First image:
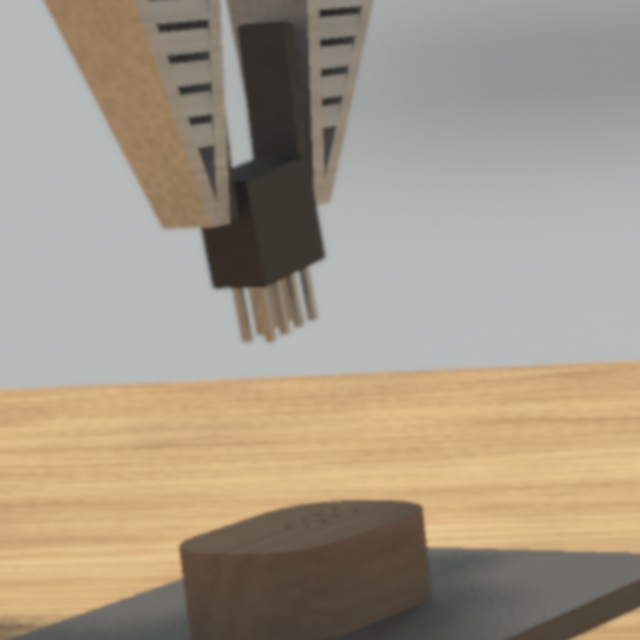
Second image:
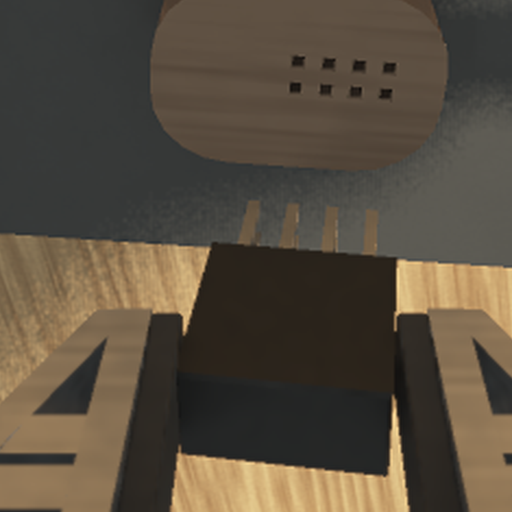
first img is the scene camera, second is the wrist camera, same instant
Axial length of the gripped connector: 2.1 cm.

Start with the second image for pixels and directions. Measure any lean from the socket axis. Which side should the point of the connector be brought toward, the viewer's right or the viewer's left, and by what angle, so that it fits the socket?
The viewer's left, 7°
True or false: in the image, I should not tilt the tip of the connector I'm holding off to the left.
False
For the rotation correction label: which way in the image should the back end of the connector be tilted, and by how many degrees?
Right, 7°
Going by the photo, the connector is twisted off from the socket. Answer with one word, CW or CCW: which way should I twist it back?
CW
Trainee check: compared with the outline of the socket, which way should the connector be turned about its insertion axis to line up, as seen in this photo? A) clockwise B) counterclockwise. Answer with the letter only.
A
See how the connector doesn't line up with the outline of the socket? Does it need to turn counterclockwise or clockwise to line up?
clockwise
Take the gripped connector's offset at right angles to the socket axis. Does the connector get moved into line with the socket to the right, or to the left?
right
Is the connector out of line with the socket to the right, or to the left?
left
